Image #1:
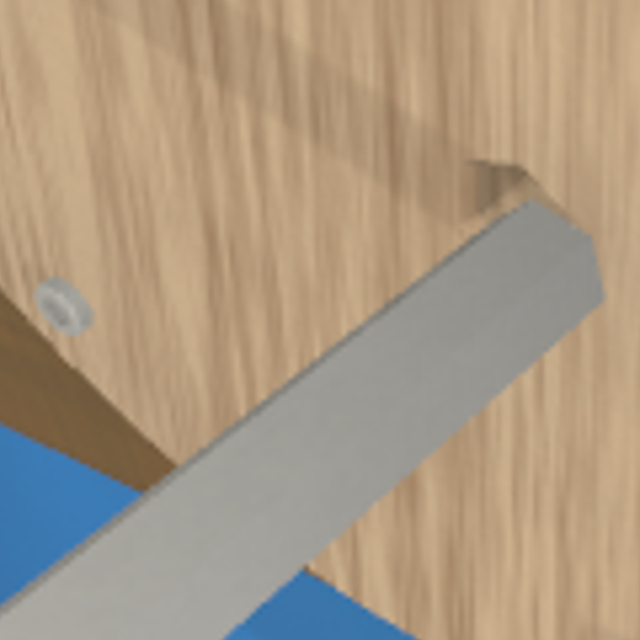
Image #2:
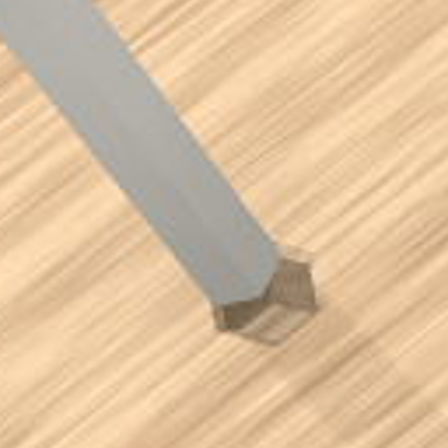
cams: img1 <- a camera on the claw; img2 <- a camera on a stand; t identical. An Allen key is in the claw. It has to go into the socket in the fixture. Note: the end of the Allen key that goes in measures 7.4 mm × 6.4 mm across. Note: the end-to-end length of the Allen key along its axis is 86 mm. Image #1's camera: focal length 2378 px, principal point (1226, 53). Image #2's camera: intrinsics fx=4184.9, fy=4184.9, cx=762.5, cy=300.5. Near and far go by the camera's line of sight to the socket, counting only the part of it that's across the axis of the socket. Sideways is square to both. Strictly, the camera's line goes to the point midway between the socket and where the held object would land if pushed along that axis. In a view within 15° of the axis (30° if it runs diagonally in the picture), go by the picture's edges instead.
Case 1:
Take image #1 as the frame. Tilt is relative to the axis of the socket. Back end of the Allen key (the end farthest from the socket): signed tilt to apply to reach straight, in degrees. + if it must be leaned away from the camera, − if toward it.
12°
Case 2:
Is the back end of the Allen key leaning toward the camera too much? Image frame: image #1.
Yes
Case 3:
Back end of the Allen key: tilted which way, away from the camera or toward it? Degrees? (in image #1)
Toward the camera, 12°
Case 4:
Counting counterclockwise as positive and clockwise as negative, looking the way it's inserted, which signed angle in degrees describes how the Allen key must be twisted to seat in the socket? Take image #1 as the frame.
-22°
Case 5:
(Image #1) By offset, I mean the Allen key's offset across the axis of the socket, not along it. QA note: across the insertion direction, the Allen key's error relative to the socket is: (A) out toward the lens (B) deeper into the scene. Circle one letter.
A
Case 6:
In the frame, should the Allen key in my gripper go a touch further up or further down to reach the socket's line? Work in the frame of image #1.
up
